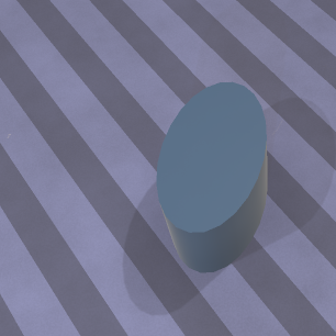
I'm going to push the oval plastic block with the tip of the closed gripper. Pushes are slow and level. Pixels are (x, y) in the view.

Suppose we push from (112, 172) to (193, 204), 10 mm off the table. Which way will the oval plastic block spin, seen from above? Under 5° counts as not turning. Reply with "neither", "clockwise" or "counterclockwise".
counterclockwise
